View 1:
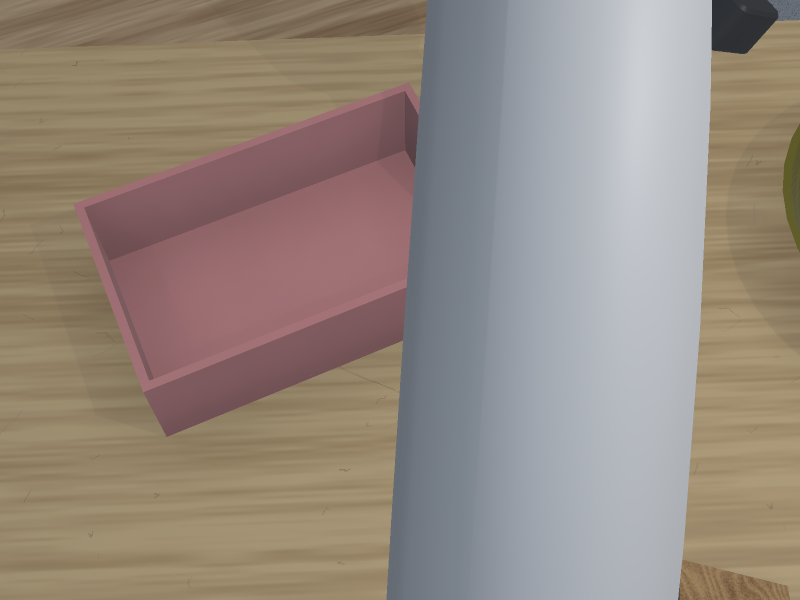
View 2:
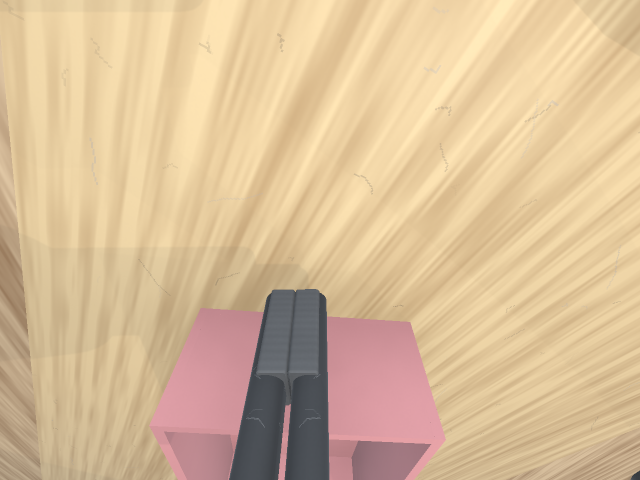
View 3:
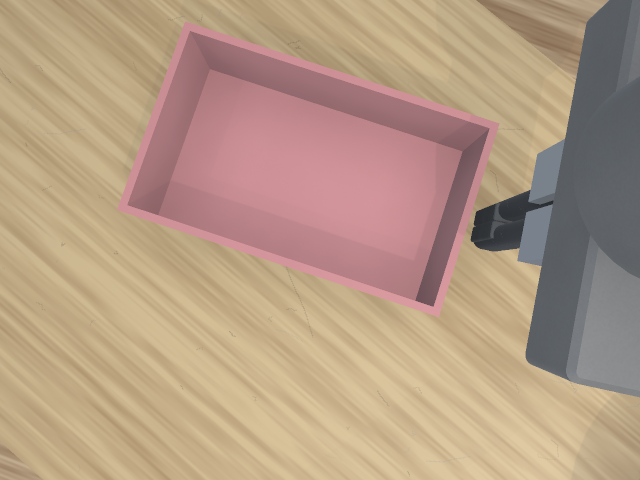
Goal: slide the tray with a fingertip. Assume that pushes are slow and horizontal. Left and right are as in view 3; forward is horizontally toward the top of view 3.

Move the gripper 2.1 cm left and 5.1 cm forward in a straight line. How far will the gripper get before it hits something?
About 1.8 cm
